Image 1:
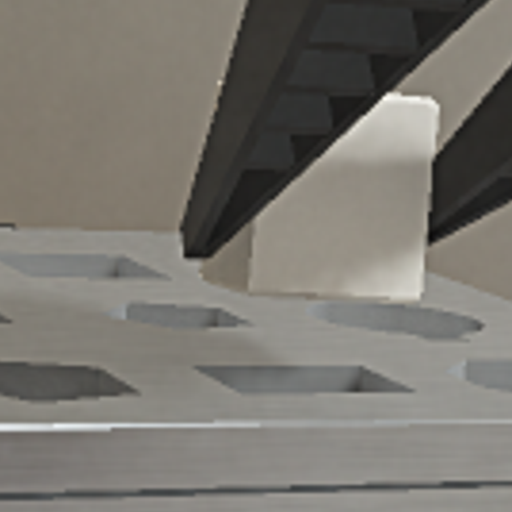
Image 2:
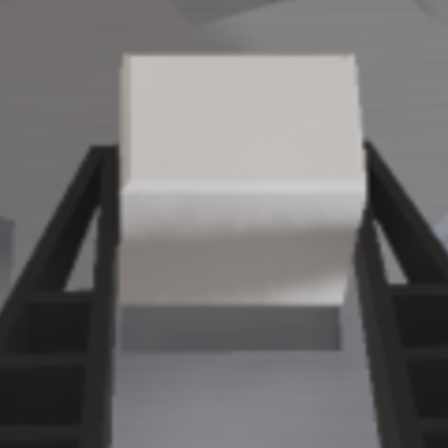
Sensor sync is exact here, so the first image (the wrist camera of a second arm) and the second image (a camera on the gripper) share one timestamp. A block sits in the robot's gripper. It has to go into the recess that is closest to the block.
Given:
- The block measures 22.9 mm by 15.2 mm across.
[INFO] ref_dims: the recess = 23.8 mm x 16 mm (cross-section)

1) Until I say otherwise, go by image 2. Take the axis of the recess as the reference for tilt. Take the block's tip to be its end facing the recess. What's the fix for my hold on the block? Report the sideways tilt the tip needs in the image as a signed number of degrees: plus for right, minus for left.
2°
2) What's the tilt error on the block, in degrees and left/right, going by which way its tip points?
2° left
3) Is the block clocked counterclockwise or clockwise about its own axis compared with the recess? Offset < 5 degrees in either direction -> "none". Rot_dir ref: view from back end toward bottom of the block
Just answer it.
none
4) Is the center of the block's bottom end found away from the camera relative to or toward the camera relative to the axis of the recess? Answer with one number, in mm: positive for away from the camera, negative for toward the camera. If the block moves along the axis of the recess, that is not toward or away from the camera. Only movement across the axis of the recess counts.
0.1
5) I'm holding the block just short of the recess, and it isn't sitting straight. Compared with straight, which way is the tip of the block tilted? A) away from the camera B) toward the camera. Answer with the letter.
B
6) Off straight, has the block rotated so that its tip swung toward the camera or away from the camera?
Toward the camera
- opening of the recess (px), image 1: (304, 379)
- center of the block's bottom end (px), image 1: (308, 293)
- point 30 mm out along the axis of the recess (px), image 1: (325, 134)
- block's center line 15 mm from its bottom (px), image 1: (320, 170)
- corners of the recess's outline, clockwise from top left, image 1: (190, 366), (362, 366), (419, 392), (240, 394)
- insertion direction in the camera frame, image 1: [-0.09, 0.99, 0.10]
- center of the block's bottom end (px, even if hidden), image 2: (228, 239)
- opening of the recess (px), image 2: (229, 280)
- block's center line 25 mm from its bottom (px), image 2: (242, 116)
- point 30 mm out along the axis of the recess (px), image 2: (236, 157)
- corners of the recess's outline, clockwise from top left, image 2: (121, 214), (333, 211), (342, 350), (121, 353)
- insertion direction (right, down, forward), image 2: [-0.01, 0.61, 0.79]
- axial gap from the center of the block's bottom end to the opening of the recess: 10.6 mm
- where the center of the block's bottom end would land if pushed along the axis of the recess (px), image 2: (226, 279)
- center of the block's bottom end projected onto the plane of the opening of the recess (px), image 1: (301, 379)
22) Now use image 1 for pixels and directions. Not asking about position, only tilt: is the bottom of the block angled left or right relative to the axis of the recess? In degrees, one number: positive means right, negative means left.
0
